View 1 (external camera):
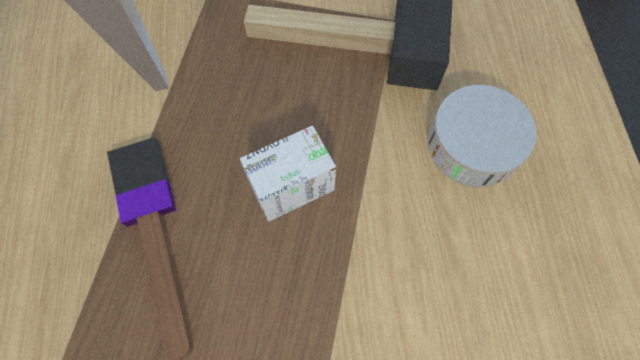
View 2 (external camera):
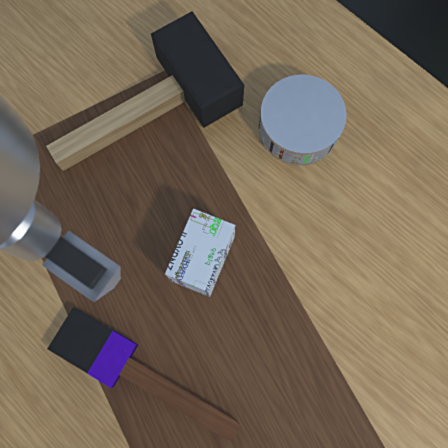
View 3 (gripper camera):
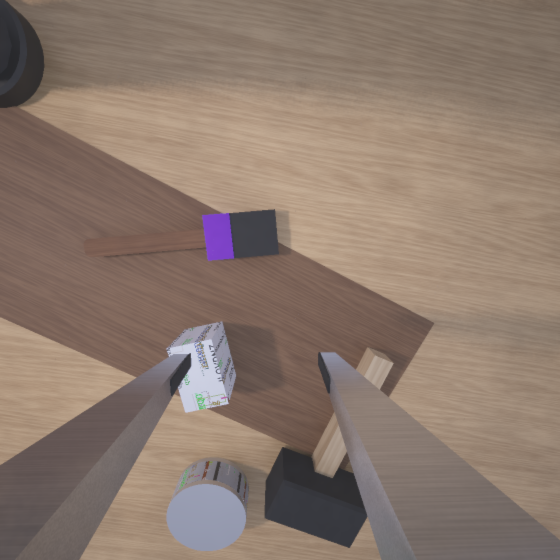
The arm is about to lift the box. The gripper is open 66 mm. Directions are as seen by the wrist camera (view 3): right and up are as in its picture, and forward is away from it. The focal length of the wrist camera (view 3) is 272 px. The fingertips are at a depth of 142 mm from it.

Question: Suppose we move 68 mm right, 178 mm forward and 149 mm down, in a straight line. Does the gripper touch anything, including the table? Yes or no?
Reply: Yes
